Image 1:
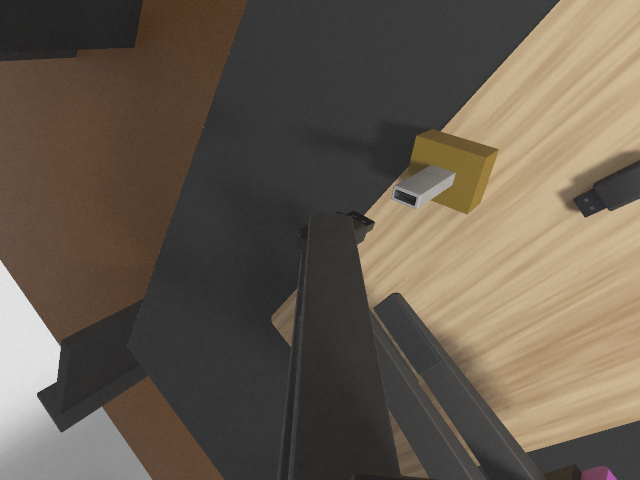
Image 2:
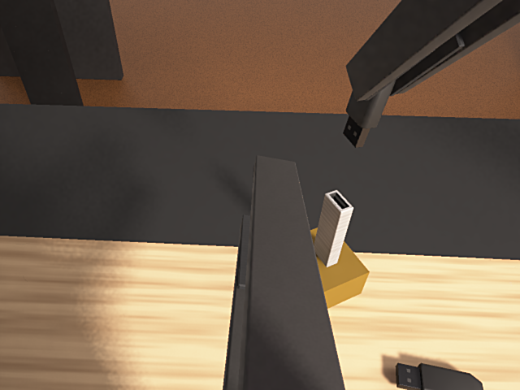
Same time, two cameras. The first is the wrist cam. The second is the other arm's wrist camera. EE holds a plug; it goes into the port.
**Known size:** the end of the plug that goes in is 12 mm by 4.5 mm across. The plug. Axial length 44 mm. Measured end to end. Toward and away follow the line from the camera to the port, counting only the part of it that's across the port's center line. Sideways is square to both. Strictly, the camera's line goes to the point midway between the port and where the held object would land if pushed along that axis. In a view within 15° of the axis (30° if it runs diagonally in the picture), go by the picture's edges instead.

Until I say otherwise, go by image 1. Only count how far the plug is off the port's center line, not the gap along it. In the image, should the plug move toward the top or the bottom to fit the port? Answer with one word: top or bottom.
bottom
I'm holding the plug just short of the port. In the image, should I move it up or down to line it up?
down
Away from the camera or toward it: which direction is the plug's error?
Away from the camera.
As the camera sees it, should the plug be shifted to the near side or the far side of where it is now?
the near side
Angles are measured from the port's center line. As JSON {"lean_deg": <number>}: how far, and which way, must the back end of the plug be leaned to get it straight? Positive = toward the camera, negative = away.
{"lean_deg": -6}
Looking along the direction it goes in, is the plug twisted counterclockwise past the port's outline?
No.
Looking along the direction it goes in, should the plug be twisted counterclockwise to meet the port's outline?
Yes.
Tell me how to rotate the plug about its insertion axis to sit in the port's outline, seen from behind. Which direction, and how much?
Counterclockwise, 6 degrees
